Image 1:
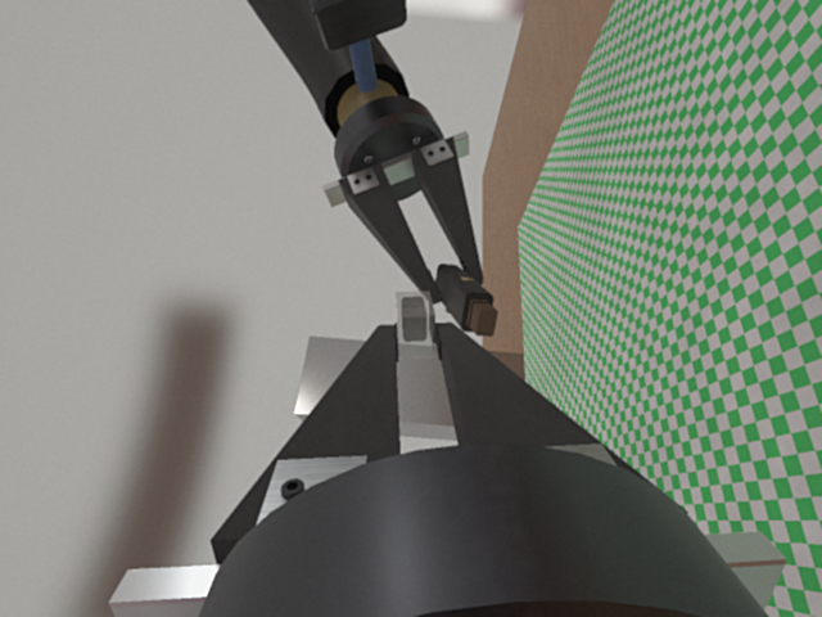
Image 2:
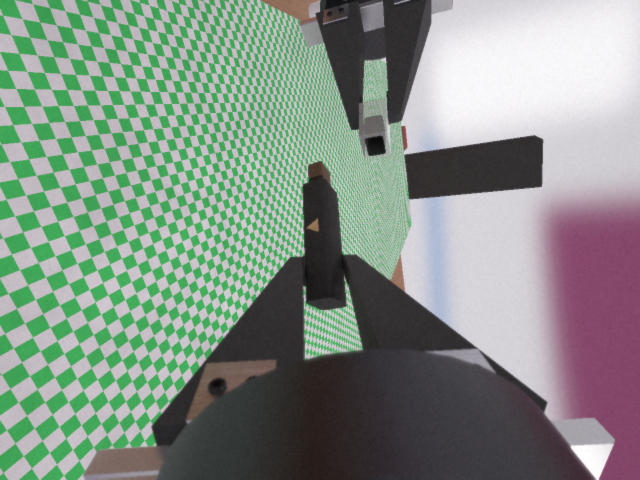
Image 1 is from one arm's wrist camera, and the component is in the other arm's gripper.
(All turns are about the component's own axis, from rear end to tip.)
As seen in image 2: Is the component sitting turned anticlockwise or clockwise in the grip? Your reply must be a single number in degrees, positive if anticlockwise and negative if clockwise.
27
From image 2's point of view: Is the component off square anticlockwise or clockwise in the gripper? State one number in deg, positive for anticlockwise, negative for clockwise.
27
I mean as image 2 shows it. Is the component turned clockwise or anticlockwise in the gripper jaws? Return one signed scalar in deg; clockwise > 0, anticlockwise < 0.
-27
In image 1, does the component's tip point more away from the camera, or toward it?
toward
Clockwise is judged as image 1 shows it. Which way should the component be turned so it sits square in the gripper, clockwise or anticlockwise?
anticlockwise
